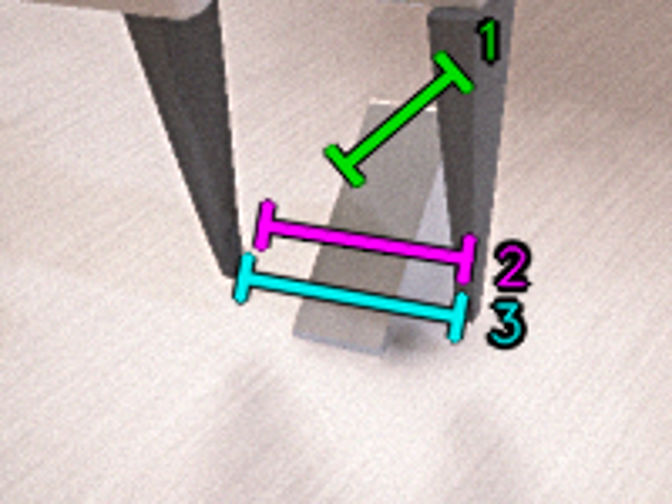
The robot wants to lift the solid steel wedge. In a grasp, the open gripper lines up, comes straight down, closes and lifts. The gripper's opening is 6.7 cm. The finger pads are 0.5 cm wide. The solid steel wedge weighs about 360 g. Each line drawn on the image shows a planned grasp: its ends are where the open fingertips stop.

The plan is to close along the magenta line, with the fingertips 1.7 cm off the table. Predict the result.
It's held firmly, and lifts cleanly.
